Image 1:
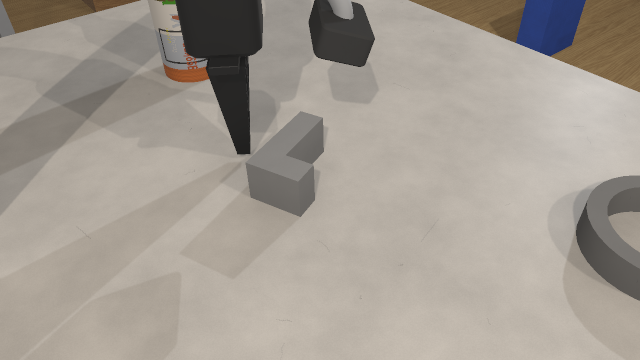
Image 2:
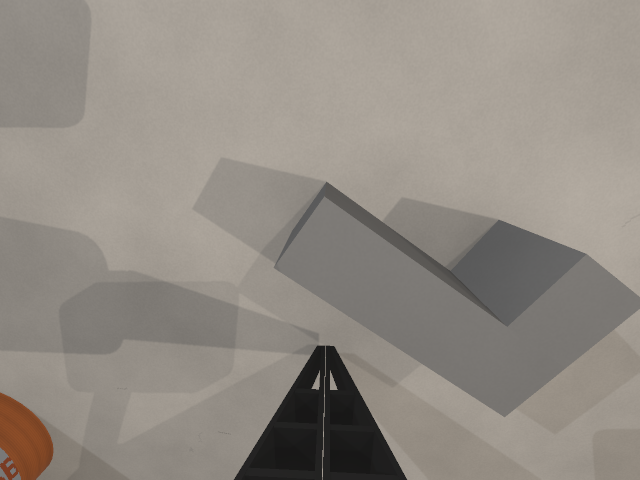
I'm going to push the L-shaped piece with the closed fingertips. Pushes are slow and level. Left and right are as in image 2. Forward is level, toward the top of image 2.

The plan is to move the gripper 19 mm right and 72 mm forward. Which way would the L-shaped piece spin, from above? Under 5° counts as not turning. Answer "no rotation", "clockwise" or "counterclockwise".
clockwise
